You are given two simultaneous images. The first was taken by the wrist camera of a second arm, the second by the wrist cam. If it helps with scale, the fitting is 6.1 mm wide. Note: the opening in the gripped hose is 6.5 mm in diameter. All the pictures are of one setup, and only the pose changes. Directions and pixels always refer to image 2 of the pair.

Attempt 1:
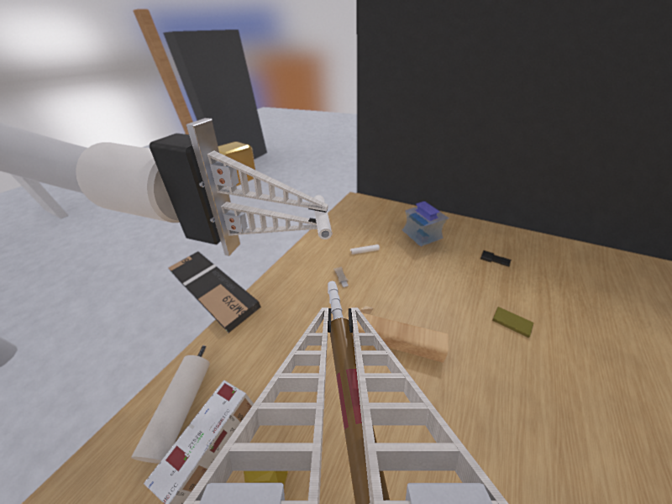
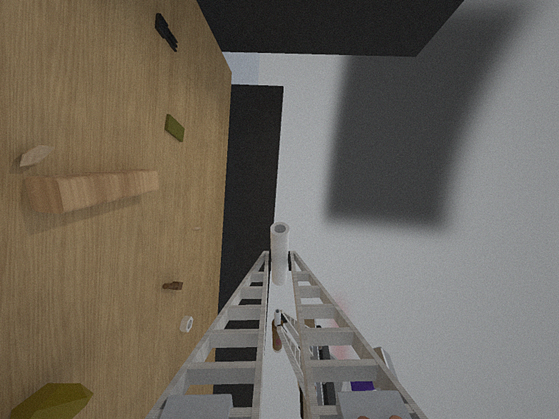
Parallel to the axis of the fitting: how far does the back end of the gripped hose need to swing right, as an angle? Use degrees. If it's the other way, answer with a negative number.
0
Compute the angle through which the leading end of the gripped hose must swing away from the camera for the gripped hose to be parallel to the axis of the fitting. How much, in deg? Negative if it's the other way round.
0
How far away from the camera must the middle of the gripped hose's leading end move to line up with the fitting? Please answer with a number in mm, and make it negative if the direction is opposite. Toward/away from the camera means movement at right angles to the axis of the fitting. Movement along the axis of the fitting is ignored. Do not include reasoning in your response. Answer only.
-2.0
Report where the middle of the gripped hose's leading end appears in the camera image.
[279, 279]
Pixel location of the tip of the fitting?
[277, 311]

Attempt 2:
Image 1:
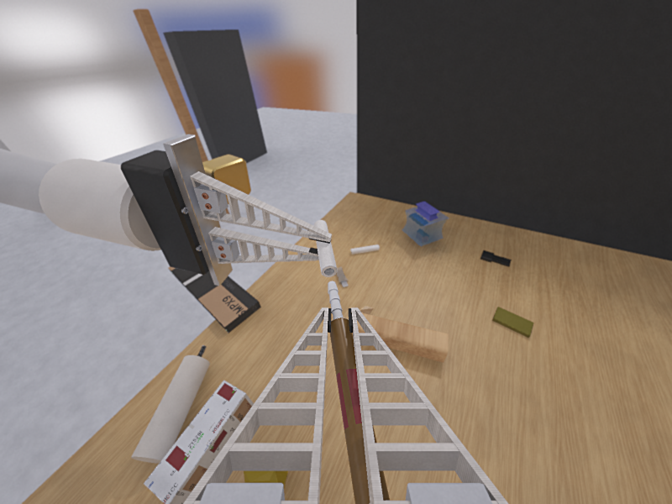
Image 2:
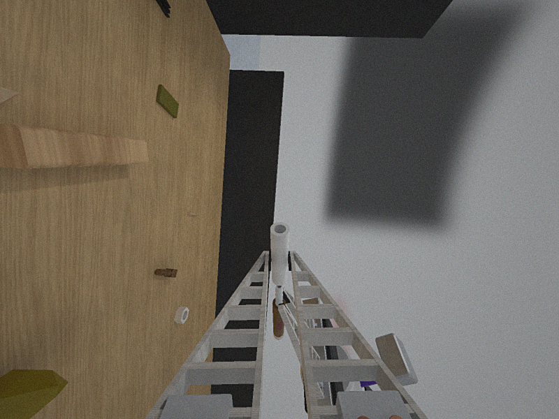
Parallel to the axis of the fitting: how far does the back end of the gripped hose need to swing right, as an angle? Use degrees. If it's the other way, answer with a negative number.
0
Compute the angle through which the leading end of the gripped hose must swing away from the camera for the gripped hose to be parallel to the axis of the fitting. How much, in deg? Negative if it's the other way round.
0
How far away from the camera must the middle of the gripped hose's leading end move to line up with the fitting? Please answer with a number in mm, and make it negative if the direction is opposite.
0.1
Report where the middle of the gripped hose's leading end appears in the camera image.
[279, 279]
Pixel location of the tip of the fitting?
[279, 286]

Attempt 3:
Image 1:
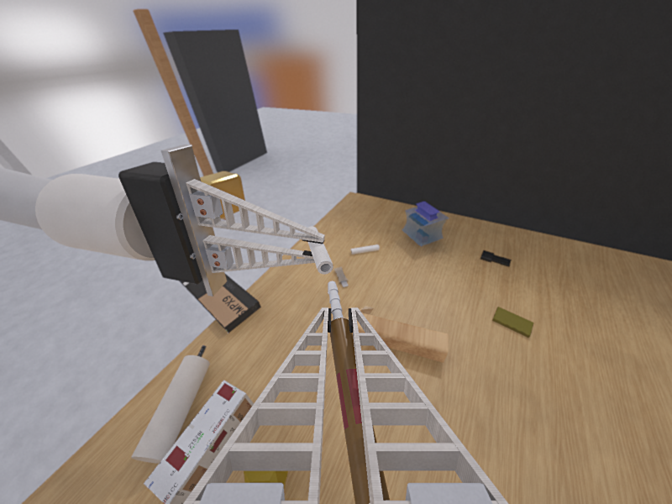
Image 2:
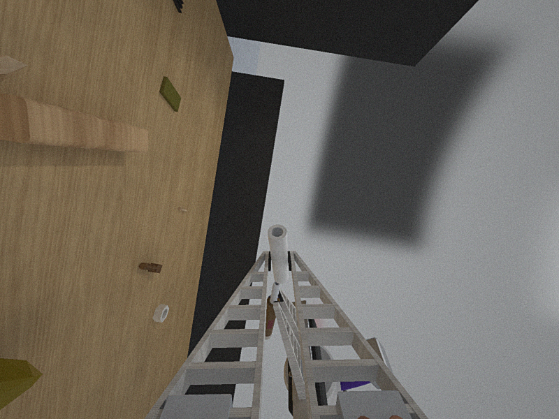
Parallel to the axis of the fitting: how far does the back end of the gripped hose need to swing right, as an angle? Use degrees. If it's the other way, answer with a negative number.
8
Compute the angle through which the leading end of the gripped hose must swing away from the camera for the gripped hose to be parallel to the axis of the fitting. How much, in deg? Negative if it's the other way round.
-8
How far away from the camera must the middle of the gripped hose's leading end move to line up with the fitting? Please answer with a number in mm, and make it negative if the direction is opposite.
2.0
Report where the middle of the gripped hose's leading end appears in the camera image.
[281, 277]
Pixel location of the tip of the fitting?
[276, 283]

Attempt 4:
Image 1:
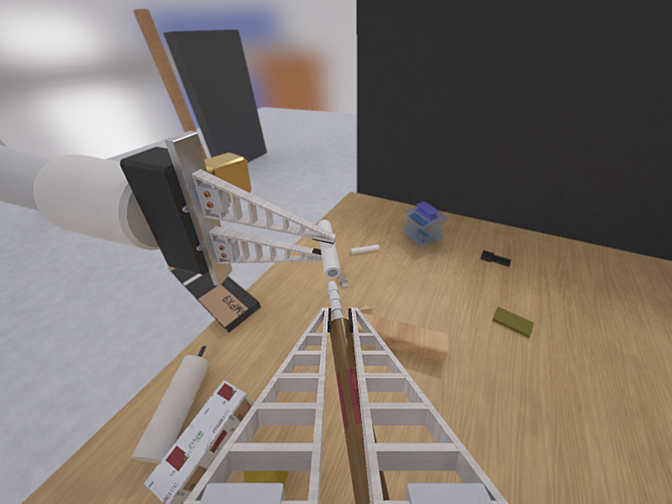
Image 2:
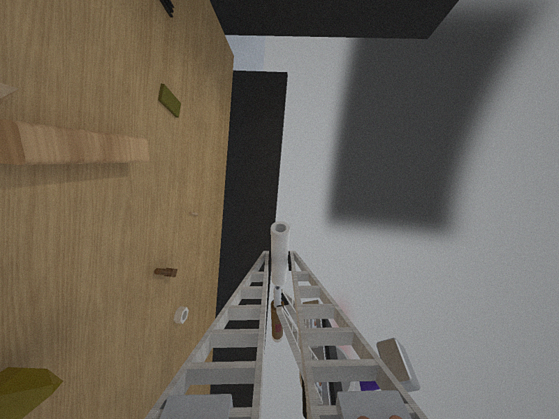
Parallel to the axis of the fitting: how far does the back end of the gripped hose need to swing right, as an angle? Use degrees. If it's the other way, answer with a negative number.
-1
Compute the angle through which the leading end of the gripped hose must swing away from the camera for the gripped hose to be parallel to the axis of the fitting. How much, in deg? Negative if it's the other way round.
1
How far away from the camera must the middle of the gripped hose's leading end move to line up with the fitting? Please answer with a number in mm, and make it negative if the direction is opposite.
-1.7
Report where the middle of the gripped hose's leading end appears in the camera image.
[278, 279]
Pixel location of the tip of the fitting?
[277, 287]
